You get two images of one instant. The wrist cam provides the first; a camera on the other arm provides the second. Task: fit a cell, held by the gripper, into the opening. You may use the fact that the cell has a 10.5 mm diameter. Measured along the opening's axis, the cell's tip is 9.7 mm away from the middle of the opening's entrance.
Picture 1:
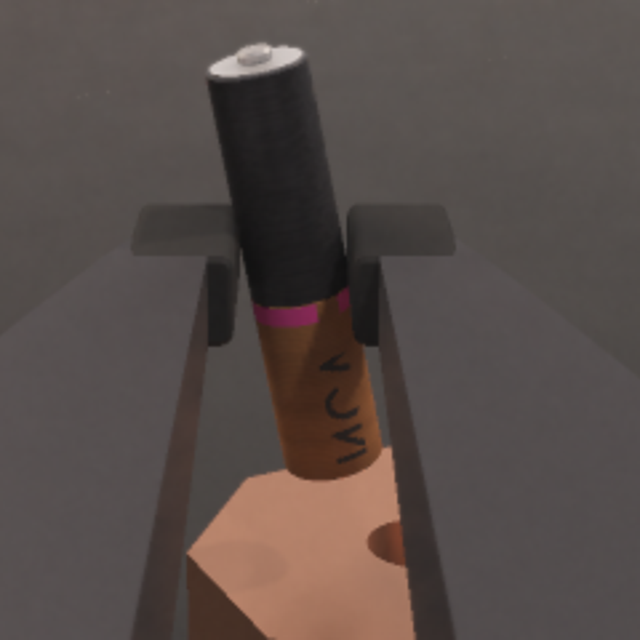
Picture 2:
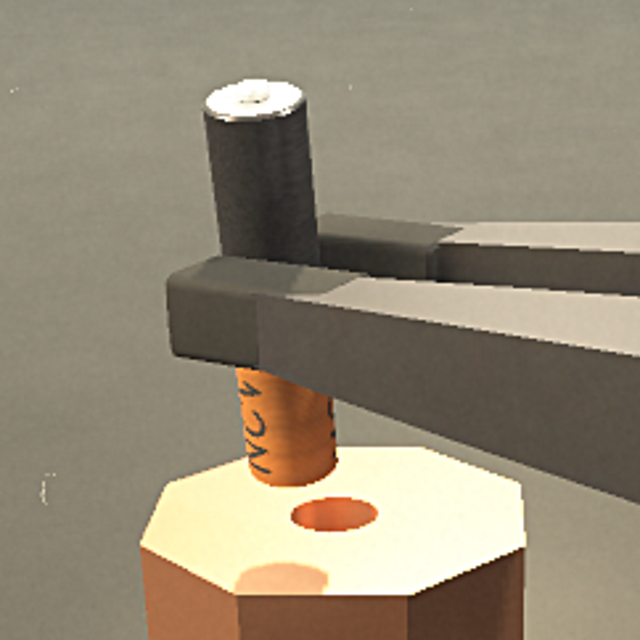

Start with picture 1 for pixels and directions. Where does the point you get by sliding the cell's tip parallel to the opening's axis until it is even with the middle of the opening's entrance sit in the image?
[333, 544]
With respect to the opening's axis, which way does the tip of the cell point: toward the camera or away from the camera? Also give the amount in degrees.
Away, 4°
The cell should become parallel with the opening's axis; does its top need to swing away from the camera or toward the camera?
Away
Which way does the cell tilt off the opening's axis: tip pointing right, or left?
Right
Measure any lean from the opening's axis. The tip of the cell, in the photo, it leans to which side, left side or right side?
right
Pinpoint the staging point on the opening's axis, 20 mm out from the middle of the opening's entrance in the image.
[420, 363]
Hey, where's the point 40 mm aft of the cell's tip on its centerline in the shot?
[263, 99]
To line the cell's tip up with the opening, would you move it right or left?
Right
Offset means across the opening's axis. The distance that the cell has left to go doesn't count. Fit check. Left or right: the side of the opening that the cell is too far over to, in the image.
Left
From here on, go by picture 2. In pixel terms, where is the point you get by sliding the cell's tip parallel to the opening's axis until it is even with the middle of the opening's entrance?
[297, 541]
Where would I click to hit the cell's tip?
[293, 466]
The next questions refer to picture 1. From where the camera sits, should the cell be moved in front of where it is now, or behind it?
behind
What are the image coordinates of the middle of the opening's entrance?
[418, 543]
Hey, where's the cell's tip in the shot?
[334, 458]
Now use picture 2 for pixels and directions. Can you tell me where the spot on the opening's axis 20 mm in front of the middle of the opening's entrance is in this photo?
[328, 360]
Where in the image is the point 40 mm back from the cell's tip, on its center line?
[257, 136]
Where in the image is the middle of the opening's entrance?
[334, 514]
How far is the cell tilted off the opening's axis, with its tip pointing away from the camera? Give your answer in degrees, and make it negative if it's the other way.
11
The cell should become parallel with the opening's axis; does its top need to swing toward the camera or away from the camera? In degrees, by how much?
Away, 11°
